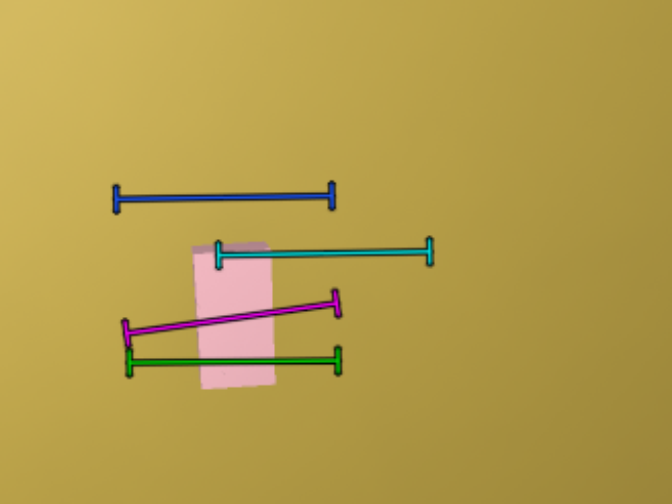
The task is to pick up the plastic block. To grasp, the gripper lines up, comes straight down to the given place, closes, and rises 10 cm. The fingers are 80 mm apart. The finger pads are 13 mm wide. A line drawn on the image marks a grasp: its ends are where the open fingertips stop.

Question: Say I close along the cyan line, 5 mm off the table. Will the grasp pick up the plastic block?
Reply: No.
